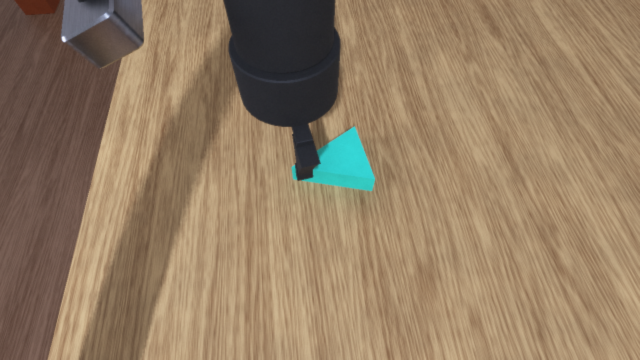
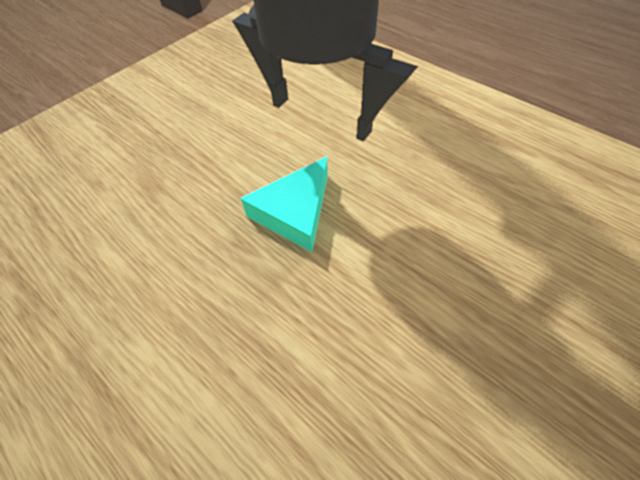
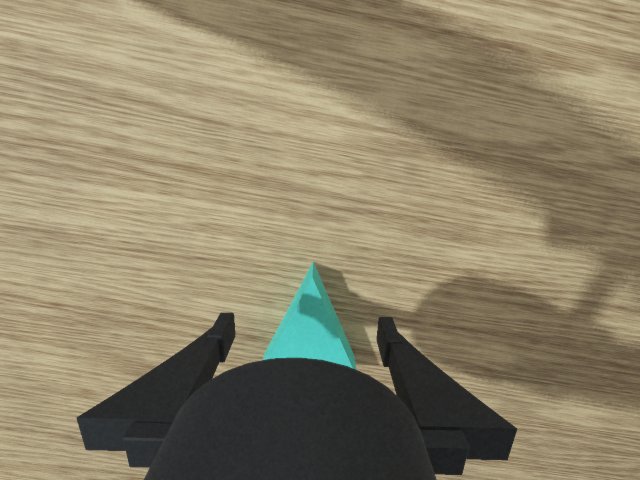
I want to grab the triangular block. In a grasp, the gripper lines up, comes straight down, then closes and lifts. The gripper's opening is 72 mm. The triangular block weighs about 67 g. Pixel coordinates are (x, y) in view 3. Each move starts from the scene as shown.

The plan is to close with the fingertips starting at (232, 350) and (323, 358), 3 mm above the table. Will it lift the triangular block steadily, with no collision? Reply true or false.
false

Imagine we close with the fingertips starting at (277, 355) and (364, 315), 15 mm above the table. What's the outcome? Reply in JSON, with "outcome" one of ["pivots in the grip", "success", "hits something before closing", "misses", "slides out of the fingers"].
{"outcome": "hits something before closing"}

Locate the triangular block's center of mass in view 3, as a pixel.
(310, 336)
